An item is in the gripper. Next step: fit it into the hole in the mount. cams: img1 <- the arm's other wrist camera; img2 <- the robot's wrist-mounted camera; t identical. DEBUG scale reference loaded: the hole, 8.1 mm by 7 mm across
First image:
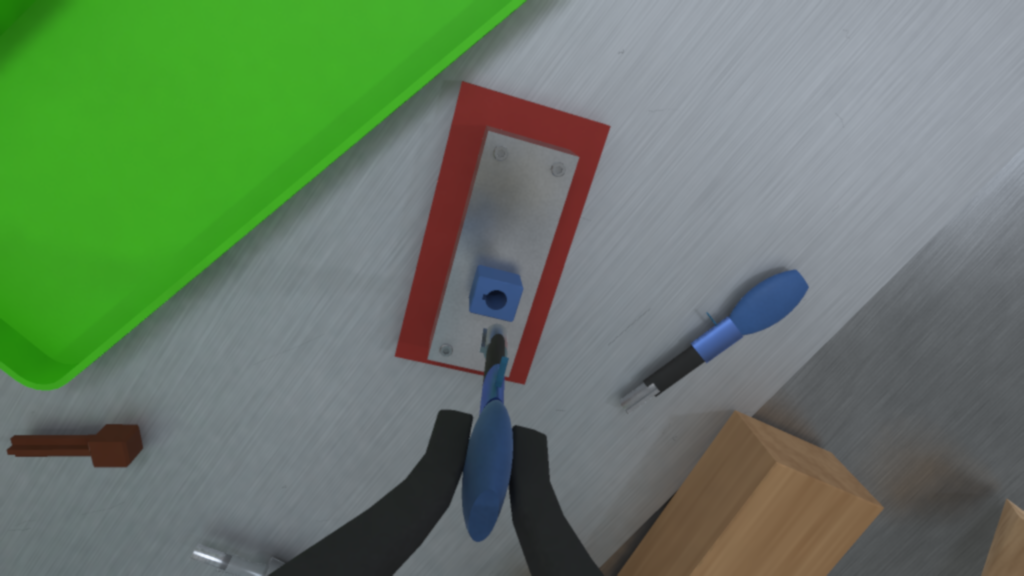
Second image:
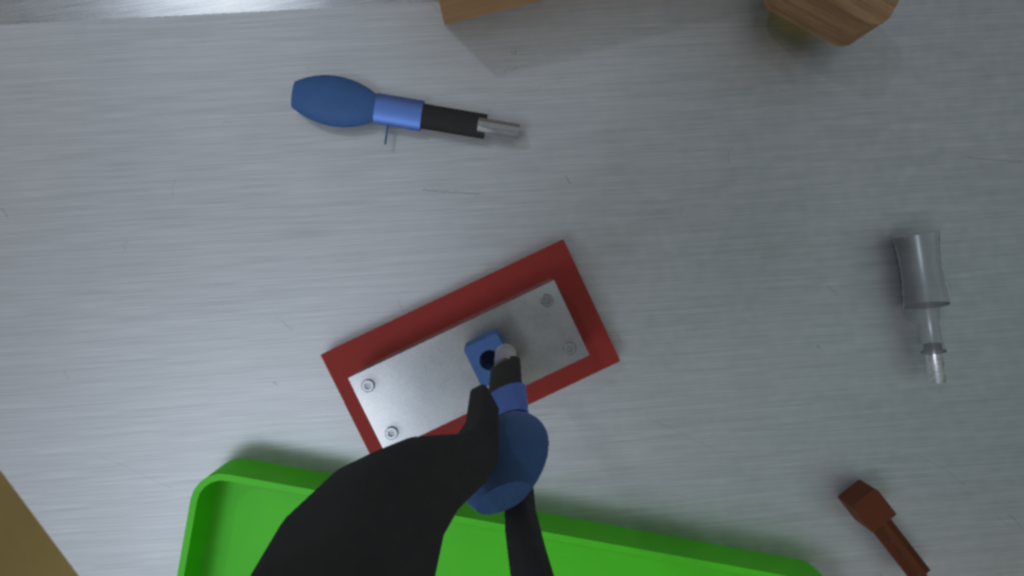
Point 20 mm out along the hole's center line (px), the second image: [488, 371]
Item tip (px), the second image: [505, 353]
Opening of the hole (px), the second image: [489, 360]
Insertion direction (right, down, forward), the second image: [-0.03, -0.05, 1.00]
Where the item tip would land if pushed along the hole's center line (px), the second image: [505, 348]
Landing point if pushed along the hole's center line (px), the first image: [495, 318]
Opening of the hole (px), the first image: [496, 300]
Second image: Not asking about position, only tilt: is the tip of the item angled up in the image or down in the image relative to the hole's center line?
Up
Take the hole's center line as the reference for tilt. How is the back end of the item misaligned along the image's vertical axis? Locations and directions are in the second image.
Tilted down
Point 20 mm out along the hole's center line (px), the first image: [499, 325]
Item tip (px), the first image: [496, 333]
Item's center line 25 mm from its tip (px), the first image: [494, 365]
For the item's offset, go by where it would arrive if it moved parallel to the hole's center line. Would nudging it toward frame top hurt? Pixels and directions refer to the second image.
Yes
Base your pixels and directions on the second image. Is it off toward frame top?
Yes
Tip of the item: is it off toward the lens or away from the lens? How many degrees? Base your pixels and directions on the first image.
Away from the lens, 6°
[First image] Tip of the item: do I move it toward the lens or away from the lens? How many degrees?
Toward the lens, 6°
